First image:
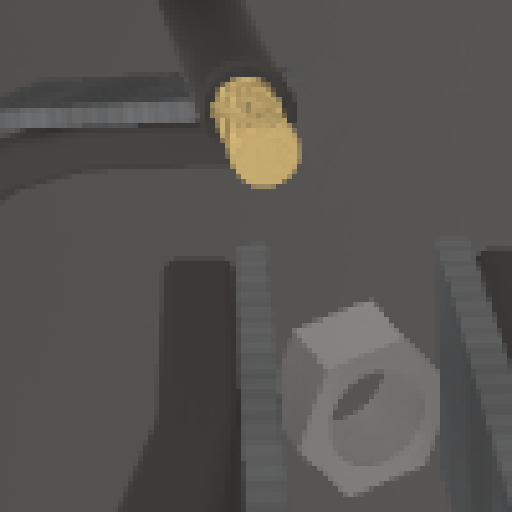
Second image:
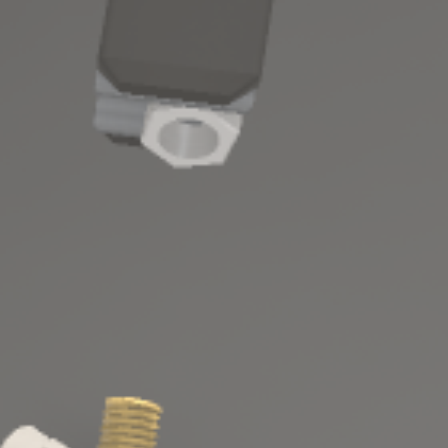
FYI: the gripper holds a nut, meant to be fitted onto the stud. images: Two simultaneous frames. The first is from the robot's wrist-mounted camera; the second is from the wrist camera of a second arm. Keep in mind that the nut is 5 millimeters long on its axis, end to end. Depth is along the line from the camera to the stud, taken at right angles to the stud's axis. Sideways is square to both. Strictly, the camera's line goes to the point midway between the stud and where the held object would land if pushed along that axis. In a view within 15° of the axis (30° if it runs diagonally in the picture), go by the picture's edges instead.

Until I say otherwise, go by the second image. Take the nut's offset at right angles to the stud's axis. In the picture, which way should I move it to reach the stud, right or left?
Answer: left

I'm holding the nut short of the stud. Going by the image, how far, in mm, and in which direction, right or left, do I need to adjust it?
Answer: 1.1 mm, left

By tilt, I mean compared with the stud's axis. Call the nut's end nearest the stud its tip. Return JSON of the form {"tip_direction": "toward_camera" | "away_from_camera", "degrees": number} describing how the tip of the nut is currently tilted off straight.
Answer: {"tip_direction": "toward_camera", "degrees": 14}

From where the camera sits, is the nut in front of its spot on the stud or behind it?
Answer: in front

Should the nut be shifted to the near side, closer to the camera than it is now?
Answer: No

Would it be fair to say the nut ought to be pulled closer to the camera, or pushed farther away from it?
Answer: pushed
